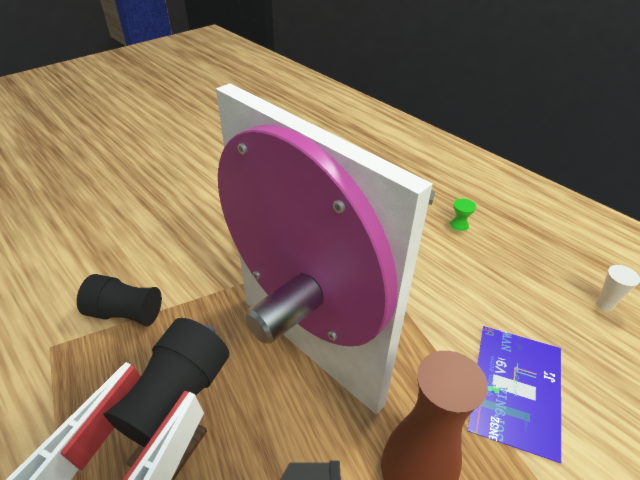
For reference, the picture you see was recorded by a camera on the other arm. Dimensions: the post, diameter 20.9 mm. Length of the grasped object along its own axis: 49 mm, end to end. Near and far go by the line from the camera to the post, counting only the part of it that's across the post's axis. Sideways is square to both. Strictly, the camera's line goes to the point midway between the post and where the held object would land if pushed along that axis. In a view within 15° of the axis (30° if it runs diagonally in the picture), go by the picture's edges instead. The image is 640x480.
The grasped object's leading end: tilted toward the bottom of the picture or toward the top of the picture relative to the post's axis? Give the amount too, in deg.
up, 19 degrees
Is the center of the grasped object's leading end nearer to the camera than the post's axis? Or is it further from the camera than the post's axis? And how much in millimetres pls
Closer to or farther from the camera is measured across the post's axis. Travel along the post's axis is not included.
further, 0.4 mm
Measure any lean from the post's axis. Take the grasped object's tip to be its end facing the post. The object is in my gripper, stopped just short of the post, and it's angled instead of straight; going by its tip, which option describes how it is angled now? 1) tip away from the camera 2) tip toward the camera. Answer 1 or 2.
1
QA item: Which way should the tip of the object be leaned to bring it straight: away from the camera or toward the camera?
The tip should be leaned 7° toward the camera.
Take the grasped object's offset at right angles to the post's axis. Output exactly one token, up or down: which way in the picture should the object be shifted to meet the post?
down
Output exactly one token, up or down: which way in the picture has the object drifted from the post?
up
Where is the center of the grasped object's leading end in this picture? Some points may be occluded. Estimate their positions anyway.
[201, 339]
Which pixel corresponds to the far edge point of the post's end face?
[251, 332]
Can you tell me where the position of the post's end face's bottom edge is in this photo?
[265, 343]
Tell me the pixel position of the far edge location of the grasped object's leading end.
[193, 347]
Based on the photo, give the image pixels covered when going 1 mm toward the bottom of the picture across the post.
2.0
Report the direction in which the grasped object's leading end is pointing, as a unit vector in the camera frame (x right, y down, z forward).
[0.42, -0.66, 0.62]
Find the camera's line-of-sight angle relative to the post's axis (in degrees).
70 degrees
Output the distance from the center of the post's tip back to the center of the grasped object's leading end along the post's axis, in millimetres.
24.6 mm
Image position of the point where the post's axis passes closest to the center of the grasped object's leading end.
[216, 359]
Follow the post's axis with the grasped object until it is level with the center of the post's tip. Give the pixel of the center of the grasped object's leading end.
[242, 310]
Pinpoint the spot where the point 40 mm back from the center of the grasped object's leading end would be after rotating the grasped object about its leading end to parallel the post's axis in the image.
[123, 393]
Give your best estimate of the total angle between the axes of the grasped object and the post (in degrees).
20 degrees
